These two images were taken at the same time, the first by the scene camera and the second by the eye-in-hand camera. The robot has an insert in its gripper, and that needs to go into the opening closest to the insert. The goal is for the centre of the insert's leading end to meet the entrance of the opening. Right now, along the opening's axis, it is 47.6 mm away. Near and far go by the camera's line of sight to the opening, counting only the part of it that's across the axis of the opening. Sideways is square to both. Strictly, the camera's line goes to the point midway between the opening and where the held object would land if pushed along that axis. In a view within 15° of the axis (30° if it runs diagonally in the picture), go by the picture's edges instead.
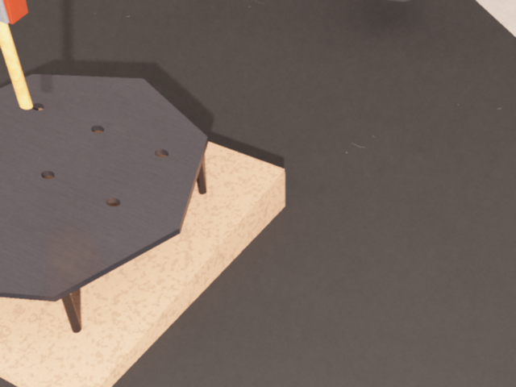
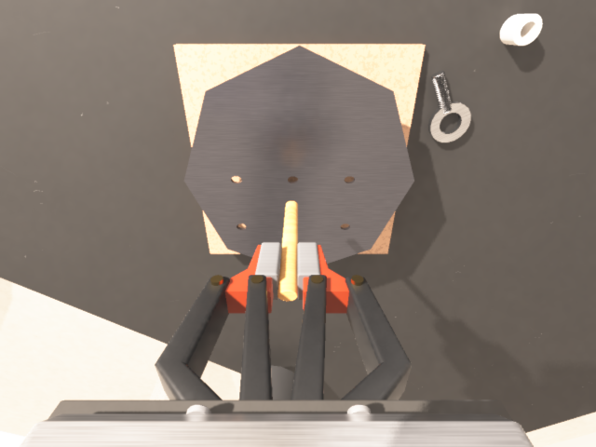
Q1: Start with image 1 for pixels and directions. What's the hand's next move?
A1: It's lined up and straight, so guide it straight in.
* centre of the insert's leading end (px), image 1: (26, 105)
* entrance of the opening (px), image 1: (47, 174)
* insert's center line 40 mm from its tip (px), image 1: (5, 40)
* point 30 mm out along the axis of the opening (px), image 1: (34, 132)
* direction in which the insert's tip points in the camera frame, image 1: [0.08, 0.72, 0.69]
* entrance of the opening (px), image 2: (292, 179)
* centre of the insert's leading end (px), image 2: (291, 204)
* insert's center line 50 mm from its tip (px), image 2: (289, 246)
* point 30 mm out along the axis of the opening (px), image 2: (292, 194)
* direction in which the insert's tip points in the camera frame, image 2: [0.00, -0.47, 0.88]
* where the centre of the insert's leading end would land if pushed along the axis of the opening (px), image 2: (292, 179)
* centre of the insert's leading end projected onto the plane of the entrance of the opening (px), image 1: (47, 174)
